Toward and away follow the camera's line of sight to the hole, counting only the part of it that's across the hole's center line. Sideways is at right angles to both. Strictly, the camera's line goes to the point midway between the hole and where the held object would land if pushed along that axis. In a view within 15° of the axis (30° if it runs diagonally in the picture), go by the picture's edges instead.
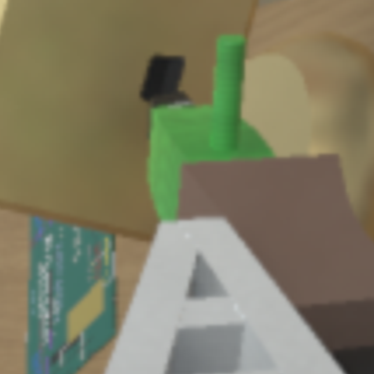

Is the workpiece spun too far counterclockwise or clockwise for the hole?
Counterclockwise
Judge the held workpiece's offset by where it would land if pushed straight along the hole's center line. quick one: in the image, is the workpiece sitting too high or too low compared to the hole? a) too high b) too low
b
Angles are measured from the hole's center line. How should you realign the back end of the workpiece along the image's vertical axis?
Tilt it up
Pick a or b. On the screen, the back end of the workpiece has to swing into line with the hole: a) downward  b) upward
b
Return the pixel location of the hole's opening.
[162, 80]
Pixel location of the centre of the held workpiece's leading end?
[166, 117]
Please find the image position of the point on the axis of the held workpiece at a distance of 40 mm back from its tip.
[300, 304]
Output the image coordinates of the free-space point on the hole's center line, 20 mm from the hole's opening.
[230, 112]
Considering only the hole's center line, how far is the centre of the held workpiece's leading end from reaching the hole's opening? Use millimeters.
5.3 mm
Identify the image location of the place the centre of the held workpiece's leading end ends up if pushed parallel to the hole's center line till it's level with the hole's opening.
[150, 109]
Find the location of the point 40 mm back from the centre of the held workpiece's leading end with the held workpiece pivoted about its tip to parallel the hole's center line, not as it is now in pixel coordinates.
[338, 213]
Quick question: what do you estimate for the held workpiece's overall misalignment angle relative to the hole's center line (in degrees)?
10.3°
